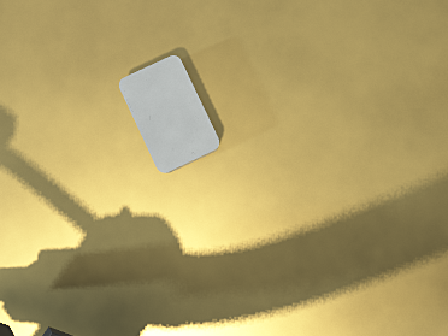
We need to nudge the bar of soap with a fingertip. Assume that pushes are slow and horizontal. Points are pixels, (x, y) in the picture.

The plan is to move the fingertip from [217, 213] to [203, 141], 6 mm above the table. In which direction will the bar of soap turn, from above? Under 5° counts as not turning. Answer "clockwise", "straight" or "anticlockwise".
anticlockwise
